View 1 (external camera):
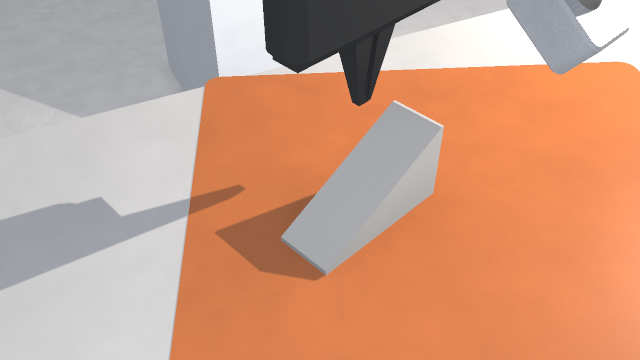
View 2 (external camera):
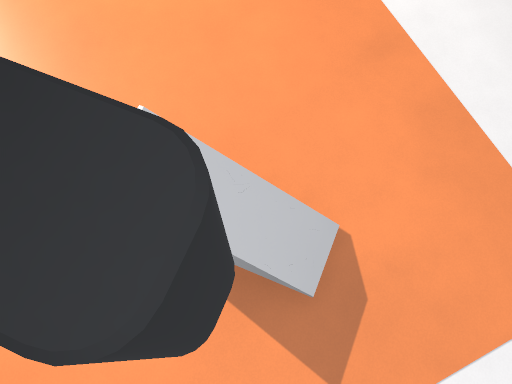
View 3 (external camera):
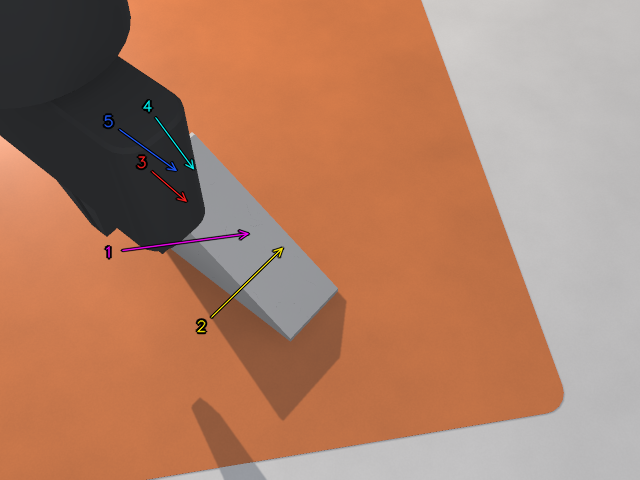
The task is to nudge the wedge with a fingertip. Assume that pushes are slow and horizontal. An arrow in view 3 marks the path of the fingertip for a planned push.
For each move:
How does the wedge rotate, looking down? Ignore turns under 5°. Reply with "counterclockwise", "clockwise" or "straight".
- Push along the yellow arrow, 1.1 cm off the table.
counterclockwise
